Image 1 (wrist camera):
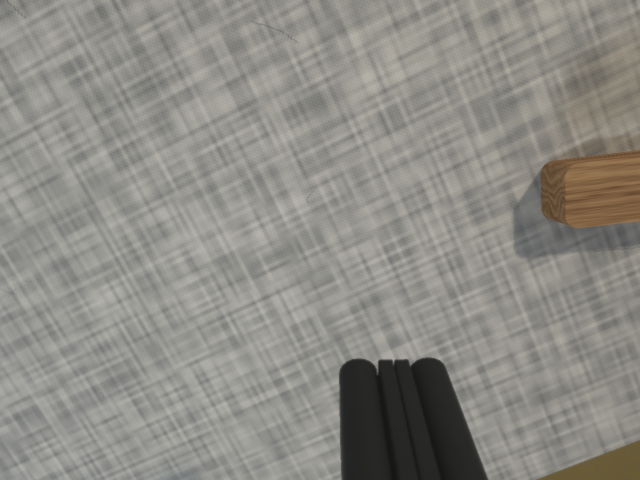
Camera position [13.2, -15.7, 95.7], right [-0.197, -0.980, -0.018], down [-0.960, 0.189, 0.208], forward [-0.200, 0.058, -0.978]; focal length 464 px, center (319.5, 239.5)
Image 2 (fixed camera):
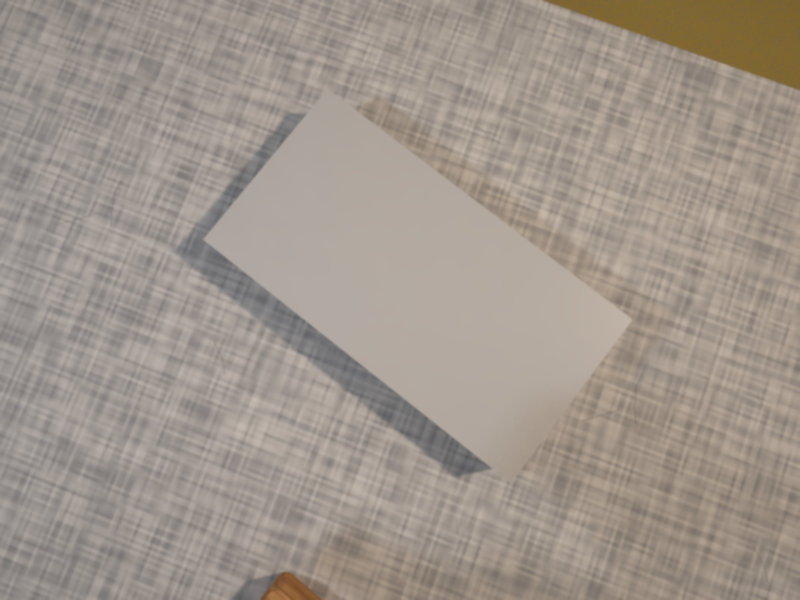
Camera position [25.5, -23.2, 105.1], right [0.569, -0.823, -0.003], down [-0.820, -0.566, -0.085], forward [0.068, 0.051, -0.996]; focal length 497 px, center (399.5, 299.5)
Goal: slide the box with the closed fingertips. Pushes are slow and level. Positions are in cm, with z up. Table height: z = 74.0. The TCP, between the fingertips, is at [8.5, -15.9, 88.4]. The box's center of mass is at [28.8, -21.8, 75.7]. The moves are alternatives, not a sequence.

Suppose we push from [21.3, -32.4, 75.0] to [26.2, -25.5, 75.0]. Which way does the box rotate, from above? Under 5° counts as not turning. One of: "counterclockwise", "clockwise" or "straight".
counterclockwise

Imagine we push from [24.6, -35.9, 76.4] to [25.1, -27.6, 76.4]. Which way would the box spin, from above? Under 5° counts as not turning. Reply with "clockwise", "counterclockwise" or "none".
clockwise

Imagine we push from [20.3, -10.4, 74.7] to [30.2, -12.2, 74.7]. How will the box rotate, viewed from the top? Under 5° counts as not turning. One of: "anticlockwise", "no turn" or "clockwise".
clockwise

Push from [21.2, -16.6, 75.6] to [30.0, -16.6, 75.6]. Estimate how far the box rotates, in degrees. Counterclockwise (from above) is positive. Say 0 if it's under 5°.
-29

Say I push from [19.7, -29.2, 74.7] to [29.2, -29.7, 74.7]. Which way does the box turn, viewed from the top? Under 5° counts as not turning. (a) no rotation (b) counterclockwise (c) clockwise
b

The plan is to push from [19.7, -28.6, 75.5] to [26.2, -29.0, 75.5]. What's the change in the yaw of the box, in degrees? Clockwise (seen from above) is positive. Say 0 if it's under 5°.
-16

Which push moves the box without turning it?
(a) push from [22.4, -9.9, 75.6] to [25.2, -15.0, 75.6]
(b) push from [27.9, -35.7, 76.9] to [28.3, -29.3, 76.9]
(b)

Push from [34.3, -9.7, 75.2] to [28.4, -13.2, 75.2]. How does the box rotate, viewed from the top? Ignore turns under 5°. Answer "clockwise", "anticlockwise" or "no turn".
anticlockwise

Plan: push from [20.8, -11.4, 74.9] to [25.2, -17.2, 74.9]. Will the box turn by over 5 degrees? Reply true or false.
true

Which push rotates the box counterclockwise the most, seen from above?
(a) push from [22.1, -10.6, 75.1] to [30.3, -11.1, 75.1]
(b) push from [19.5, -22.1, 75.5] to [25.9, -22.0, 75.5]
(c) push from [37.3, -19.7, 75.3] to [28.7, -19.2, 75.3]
(c)
